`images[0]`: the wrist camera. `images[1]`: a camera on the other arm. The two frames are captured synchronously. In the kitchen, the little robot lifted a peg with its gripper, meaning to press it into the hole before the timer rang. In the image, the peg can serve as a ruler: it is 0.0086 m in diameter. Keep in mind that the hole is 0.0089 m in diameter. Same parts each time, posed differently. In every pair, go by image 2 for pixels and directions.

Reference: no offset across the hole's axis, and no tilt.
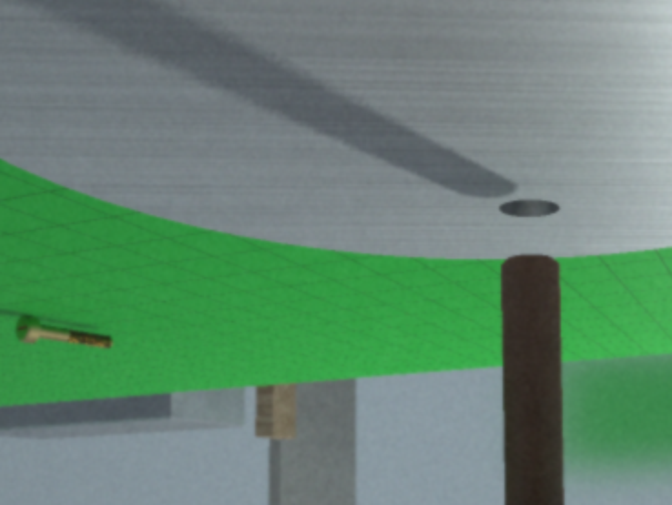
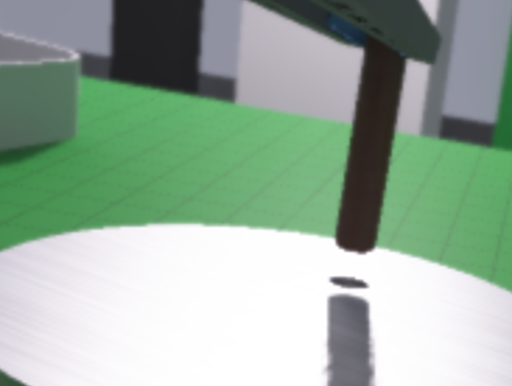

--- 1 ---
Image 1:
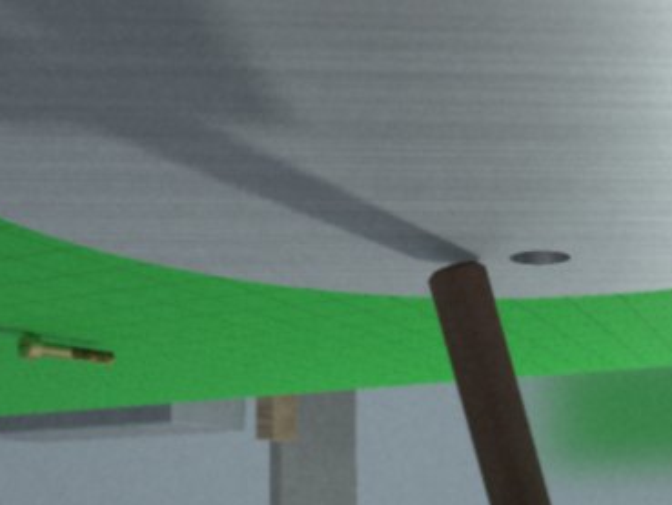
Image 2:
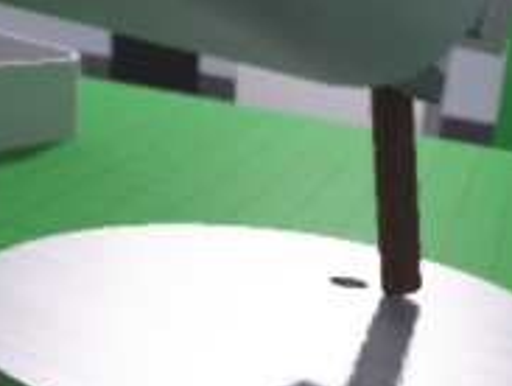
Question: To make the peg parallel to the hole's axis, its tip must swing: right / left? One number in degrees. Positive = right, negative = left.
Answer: -12
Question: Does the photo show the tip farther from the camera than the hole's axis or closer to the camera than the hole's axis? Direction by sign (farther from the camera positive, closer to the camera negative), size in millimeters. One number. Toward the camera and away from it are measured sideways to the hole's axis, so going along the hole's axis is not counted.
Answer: -4.9
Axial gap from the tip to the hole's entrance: 1.3 mm

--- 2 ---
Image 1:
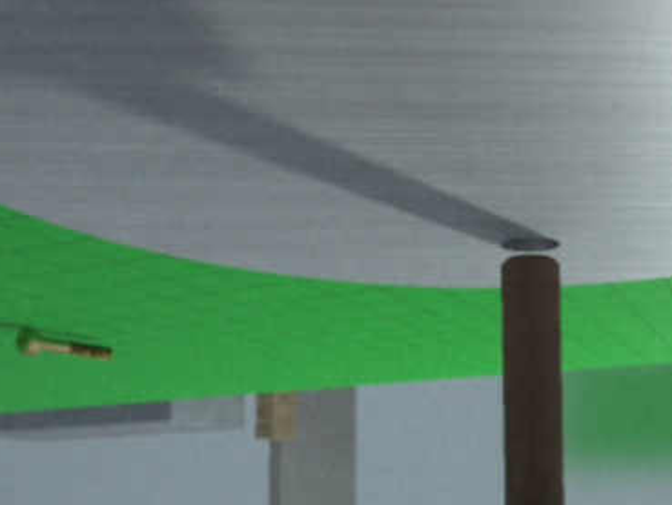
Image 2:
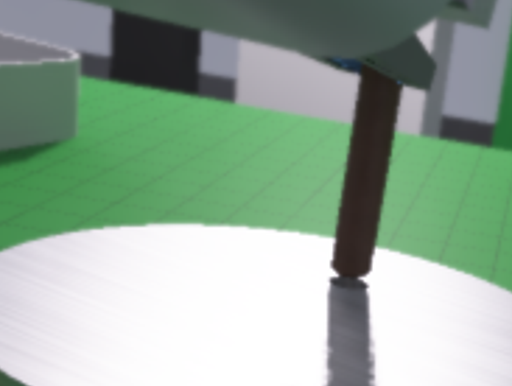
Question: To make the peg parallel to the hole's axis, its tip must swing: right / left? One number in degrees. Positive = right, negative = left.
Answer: 0
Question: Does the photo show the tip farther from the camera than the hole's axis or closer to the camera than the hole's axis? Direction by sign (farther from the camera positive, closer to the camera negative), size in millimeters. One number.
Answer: -0.1
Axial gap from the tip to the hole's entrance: 2.2 mm
